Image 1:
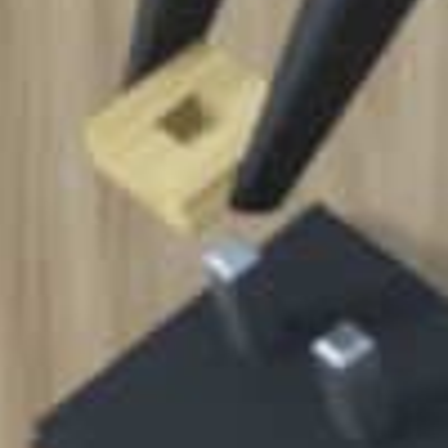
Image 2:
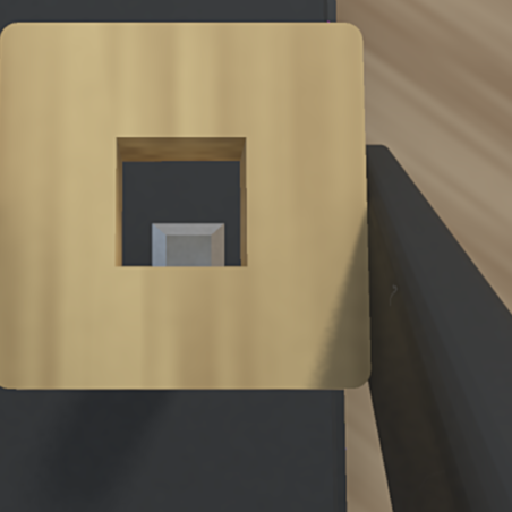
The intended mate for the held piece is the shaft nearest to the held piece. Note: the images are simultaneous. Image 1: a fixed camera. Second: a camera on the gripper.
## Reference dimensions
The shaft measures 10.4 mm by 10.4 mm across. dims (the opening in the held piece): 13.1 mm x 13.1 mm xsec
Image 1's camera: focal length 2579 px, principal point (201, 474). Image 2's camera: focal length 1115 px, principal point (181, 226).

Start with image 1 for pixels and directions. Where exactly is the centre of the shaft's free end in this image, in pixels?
(230, 252)

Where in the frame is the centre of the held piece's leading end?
(202, 155)

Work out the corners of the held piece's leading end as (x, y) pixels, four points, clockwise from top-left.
(93, 163), (212, 72), (314, 146), (191, 241)

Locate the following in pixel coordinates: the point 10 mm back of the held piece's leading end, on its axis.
(193, 125)

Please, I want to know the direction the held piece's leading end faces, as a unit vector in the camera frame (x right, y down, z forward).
[0.21, 0.58, 0.79]

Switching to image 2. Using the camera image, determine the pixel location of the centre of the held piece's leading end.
(181, 219)

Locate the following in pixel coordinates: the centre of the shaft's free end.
(188, 257)

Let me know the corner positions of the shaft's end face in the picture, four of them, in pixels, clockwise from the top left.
(165, 235), (211, 235), (211, 280), (165, 280)

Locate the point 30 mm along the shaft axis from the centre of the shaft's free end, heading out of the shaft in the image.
(190, 226)

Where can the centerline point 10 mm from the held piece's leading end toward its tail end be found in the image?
(181, 204)

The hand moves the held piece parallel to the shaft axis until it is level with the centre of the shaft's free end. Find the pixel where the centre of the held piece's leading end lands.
(181, 257)

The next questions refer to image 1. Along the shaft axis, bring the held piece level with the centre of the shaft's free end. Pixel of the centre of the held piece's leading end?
(233, 254)

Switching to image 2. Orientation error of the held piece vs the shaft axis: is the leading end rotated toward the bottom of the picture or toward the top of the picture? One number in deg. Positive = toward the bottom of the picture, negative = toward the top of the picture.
0

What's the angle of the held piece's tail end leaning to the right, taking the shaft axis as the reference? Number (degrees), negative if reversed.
0

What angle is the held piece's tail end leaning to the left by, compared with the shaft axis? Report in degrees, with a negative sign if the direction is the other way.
0

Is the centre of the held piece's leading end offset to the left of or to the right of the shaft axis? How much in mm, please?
Left, 1 mm

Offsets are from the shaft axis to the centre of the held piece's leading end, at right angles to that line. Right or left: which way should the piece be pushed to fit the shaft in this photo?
It should be pushed to the right.

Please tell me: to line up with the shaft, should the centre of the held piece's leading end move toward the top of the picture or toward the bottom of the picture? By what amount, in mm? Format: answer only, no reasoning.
0 mm

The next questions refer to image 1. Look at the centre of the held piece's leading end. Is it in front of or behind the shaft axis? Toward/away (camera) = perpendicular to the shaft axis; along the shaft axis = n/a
In front

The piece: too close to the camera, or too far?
Too close
